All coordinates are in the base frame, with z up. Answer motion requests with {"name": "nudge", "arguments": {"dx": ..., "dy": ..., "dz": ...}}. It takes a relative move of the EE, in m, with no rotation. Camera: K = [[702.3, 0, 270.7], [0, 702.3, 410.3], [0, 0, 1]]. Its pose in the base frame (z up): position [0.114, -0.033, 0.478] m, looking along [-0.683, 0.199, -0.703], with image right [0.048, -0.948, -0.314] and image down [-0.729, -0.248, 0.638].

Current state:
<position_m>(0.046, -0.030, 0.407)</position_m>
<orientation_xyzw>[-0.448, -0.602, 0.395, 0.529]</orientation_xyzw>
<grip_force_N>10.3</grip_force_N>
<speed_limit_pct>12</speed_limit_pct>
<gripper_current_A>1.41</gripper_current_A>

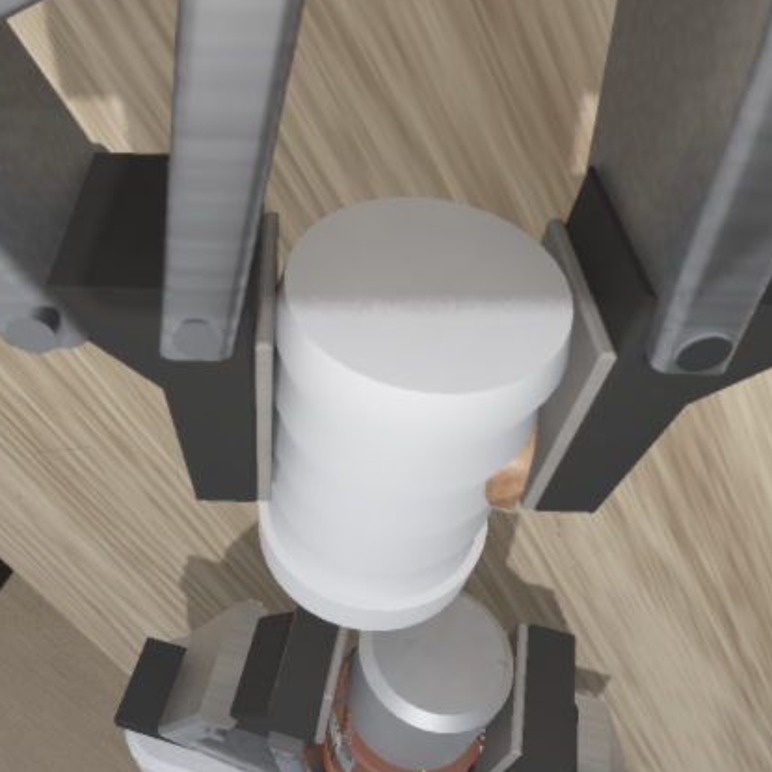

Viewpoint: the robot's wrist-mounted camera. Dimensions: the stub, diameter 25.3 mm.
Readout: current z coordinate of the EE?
0.407
